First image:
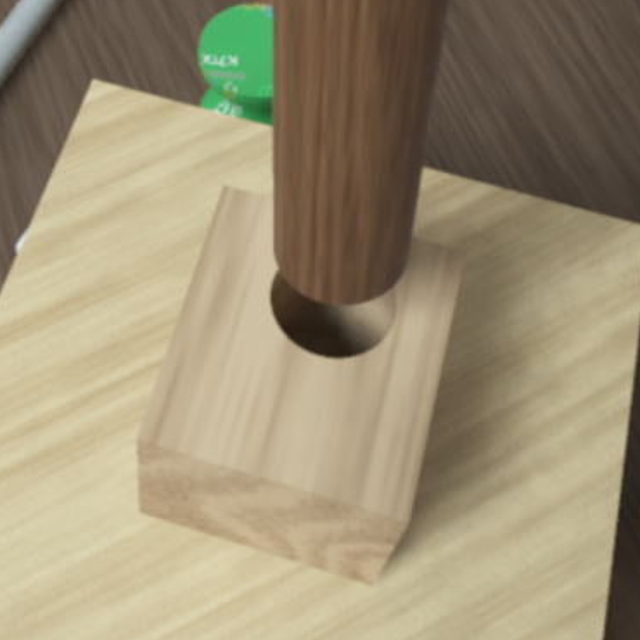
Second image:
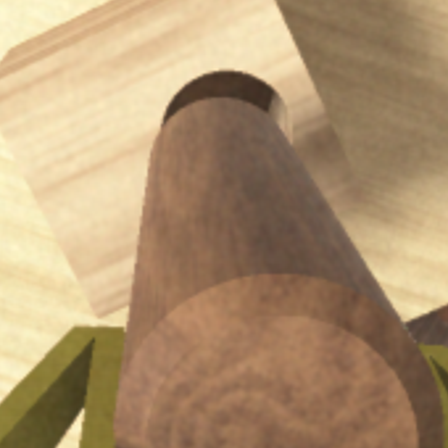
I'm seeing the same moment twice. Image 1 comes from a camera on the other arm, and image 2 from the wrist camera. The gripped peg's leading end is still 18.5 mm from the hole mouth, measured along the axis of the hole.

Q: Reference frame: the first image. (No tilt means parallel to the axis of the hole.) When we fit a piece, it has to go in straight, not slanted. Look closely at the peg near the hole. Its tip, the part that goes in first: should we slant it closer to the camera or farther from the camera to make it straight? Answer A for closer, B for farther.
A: B
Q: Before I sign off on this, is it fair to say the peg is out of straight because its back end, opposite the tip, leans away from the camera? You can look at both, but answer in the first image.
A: Yes
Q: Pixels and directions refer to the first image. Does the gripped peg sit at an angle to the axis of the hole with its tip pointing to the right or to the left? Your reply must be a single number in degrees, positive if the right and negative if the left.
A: +5
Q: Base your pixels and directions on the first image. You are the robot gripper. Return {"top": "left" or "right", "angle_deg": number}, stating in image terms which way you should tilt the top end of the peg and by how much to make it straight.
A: {"top": "right", "angle_deg": 5}
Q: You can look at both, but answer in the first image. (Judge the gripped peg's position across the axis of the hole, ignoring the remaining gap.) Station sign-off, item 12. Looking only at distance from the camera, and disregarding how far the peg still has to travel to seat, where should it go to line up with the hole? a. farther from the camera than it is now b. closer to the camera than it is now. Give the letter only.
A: a
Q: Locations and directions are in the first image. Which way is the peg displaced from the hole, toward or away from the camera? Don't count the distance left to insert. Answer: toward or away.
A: toward
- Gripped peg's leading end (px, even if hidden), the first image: (340, 253)
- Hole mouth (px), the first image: (333, 299)
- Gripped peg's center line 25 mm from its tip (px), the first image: (347, 155)
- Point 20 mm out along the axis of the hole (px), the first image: (349, 241)
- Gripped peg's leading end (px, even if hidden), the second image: (220, 166)
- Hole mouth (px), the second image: (226, 135)
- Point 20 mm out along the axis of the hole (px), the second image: (233, 169)
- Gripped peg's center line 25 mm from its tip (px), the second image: (227, 201)
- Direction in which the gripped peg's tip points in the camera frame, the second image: [0.04, -0.12, 0.99]
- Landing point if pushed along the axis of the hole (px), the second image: (215, 134)
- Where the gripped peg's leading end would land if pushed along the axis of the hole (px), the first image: (326, 306)
